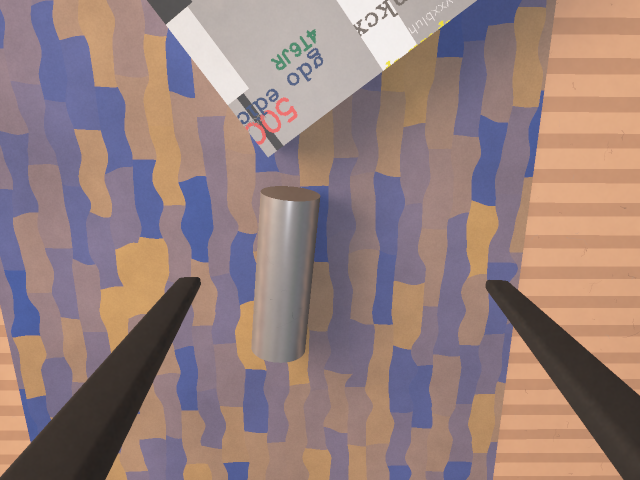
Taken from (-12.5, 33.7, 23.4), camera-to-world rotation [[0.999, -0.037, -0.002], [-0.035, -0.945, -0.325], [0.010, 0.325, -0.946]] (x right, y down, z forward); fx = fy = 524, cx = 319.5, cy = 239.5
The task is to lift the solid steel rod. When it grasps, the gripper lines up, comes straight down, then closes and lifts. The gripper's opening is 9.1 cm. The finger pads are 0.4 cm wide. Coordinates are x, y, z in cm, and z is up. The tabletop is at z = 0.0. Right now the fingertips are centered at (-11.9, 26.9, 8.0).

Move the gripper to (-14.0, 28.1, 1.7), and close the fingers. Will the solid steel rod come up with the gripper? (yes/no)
no

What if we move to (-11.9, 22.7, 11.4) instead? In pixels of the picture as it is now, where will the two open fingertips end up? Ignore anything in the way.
(192, 465) and (512, 467)

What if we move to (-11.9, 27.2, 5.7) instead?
(213, 249) and (466, 251)

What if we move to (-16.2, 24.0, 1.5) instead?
(142, 286) and (342, 288)

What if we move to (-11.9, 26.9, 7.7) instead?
(202, 278) and (482, 281)

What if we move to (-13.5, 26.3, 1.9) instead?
(193, 240) and (403, 242)

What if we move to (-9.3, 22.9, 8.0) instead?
(287, 387) and (551, 389)
